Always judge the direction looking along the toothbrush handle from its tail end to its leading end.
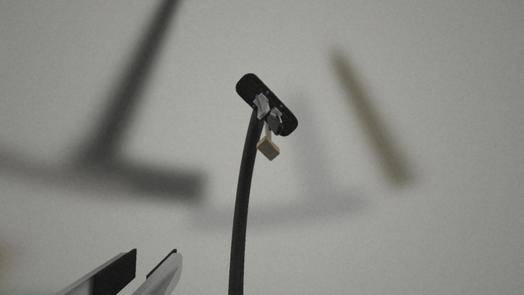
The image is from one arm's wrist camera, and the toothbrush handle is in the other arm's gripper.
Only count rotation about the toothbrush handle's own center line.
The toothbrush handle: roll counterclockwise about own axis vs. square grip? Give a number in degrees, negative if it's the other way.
-24

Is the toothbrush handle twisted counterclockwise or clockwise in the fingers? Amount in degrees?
24° clockwise
